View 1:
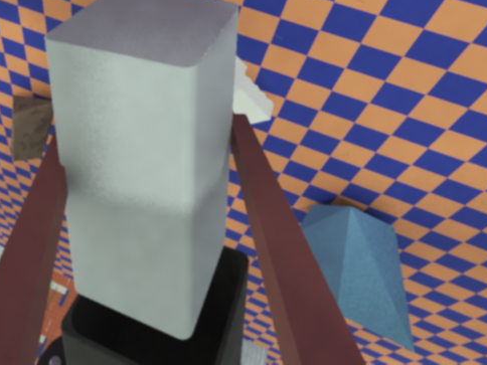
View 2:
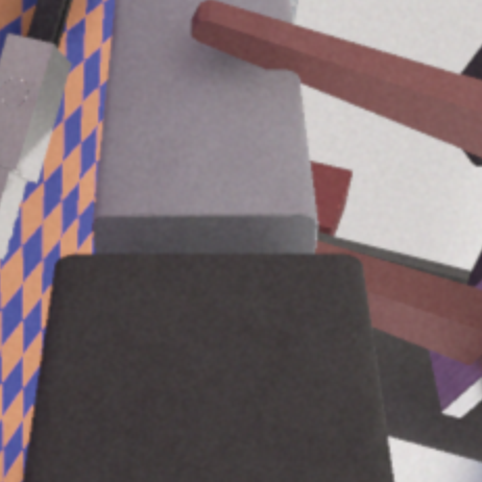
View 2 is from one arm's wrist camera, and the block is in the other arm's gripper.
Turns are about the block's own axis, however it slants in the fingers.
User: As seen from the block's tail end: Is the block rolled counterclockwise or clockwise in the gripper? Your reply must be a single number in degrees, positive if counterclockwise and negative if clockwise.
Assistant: -25

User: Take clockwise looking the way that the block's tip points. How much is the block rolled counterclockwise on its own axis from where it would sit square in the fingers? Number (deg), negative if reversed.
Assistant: -25

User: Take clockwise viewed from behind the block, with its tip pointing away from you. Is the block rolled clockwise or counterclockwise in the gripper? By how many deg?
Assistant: 25 degrees clockwise

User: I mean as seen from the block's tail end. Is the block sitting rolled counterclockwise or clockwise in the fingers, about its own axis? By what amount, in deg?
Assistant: 25 degrees clockwise
